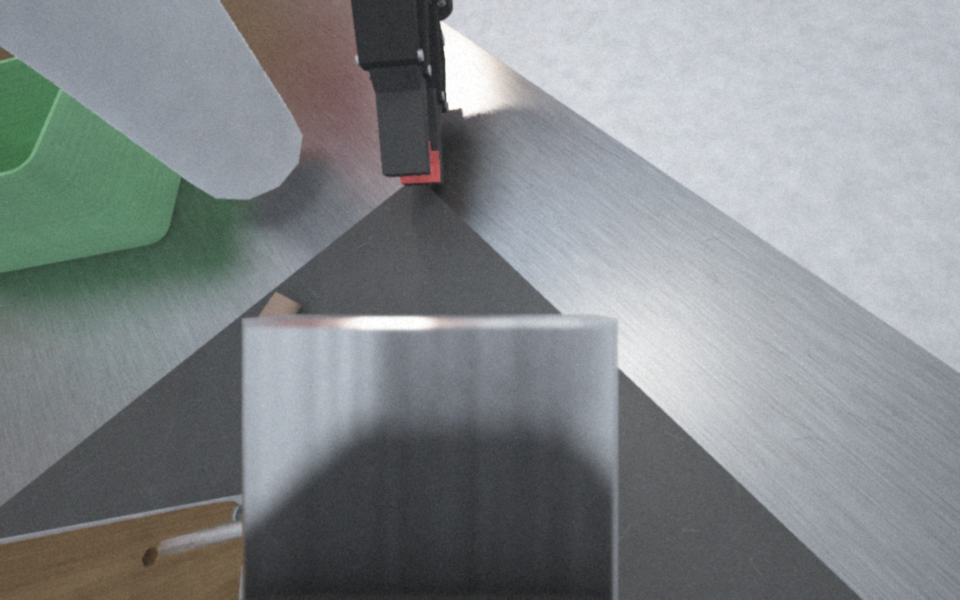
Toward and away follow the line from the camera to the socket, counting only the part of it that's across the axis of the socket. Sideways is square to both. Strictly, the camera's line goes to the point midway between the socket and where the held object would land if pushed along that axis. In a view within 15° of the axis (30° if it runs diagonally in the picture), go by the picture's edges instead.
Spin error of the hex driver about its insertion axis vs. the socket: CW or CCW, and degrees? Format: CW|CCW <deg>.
CCW 6.0
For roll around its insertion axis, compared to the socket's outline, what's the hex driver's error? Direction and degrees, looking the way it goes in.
Counterclockwise 6.0°
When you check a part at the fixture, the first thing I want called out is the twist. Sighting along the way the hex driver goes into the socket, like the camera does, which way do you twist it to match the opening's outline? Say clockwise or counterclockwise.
clockwise
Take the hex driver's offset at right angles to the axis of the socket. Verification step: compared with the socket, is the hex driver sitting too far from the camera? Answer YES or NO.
NO
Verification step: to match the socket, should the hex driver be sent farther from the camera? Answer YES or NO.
YES
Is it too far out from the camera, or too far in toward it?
Too far in toward the camera, 4.0 mm.
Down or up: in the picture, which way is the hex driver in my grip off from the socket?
up
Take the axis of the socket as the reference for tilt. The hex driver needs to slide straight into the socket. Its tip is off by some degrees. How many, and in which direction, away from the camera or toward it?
8.1 degrees, toward the camera.
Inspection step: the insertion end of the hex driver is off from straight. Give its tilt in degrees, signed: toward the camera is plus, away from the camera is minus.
8.1°
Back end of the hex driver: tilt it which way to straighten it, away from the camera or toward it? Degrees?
Toward the camera, 8.1°
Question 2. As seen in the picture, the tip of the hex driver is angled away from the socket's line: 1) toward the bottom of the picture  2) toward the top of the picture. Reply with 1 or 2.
1
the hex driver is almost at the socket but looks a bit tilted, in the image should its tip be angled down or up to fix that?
its tip should be angled up.
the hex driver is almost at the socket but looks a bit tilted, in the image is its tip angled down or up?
its tip is angled down.
